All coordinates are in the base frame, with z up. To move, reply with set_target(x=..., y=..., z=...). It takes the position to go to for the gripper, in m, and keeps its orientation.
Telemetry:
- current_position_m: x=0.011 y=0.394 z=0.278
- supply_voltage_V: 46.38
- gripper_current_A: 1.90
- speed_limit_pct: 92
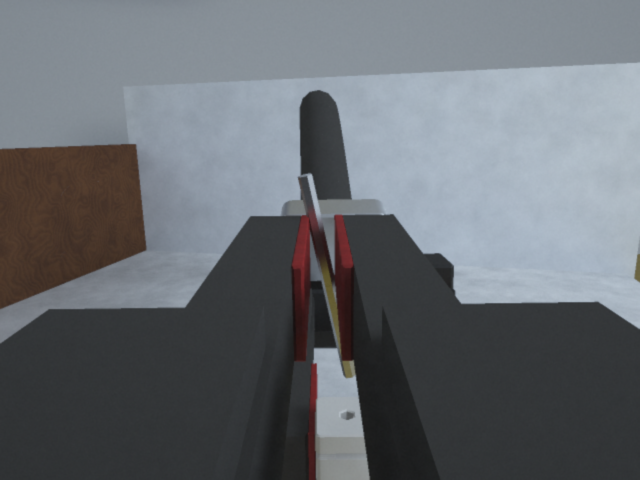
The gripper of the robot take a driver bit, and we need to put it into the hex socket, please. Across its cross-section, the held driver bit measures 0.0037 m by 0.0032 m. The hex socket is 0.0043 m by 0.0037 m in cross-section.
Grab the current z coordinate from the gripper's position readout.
0.278
